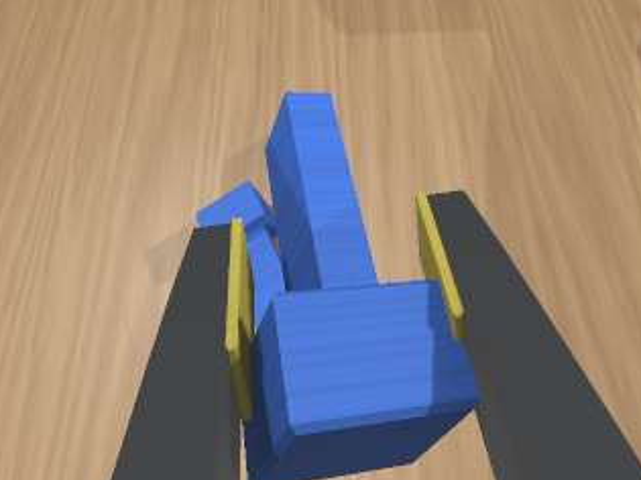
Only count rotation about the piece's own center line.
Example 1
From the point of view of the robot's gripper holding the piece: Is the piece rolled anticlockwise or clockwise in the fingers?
clockwise

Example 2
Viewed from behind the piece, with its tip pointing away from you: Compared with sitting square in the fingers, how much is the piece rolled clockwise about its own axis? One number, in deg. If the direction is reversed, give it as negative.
19.3

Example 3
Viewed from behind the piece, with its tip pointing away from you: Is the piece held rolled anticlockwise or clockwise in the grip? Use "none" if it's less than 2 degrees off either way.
clockwise
